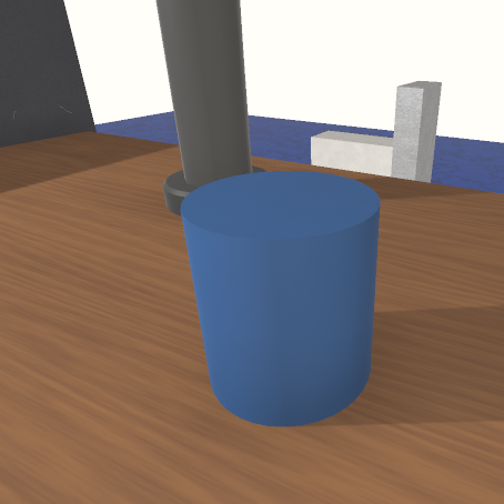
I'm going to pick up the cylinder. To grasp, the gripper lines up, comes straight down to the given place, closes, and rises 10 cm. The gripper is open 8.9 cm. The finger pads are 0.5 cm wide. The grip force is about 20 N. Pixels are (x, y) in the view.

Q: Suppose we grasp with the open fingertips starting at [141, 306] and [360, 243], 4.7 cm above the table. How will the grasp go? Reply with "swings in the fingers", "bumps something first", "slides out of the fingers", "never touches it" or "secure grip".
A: secure grip
